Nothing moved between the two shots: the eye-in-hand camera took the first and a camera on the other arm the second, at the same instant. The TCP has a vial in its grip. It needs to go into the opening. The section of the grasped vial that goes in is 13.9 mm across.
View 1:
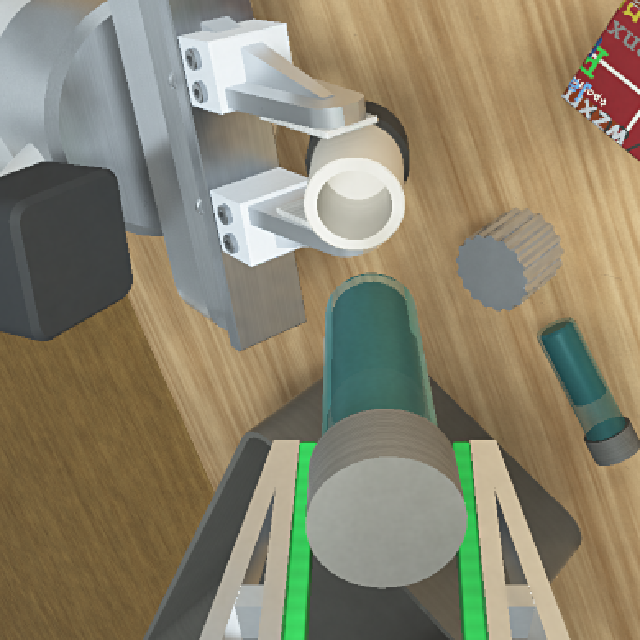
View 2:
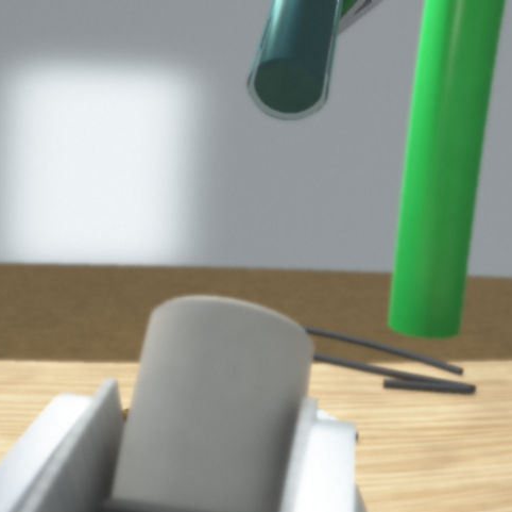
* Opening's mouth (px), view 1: (354, 205)
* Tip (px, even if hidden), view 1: (370, 311)
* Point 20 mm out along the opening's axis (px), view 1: (351, 249)
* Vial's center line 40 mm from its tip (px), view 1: (382, 473)
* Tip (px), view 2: (286, 93)
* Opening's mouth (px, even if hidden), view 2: (232, 334)
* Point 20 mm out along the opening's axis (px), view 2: (261, 200)
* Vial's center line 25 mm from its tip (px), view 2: (305, 13)
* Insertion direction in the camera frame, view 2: [-0.07, 0.89, -0.45]
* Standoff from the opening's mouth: 45.5 mm
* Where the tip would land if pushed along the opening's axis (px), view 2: (227, 346)
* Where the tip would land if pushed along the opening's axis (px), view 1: (374, 197)
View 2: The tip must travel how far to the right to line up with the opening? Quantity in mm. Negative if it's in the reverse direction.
0.3
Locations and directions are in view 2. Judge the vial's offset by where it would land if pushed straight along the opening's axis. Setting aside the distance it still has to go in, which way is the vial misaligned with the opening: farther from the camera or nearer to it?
Farther
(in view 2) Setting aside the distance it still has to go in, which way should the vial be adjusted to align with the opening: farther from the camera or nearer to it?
Nearer
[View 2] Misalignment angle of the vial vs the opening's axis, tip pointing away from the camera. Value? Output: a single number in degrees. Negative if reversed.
-4
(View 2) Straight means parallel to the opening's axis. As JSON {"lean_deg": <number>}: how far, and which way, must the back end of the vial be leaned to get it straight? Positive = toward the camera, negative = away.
{"lean_deg": 4}
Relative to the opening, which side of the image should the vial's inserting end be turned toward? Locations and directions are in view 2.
Left
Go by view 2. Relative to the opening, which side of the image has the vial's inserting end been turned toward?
Right
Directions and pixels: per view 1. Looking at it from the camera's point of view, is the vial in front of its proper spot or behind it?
front
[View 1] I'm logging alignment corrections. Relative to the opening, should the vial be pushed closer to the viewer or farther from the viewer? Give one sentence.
It should be pushed farther from the viewer.
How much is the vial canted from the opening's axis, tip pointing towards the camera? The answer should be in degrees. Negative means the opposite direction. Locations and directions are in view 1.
-3
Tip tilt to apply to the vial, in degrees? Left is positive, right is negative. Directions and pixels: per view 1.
-3°
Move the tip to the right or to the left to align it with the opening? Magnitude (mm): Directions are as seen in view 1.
Left, 3.8 mm
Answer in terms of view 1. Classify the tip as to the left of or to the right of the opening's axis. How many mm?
Right, 3.8 mm
